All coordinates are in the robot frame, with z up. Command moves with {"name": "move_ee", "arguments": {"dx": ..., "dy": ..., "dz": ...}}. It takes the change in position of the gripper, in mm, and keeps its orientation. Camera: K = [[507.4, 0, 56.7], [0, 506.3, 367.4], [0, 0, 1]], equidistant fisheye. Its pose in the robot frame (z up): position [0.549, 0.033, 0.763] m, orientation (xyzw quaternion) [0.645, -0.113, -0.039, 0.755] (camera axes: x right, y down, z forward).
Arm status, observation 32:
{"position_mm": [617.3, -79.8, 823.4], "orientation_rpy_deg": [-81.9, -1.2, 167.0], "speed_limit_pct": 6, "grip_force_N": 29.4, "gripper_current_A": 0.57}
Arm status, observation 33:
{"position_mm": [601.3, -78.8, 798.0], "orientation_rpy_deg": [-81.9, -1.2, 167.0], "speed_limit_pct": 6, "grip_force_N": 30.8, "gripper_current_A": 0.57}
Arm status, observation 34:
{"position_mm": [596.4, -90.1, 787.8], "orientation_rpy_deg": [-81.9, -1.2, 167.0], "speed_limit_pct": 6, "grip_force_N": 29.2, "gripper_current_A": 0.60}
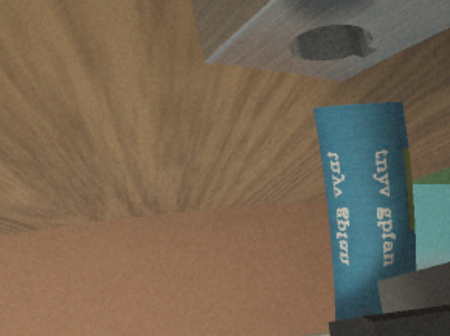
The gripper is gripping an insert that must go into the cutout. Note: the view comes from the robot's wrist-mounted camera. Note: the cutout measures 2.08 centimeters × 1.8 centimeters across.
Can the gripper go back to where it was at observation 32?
{"name": "move_ee", "arguments": {"dx": 20.9, "dy": 10.3, "dz": 35.6}}
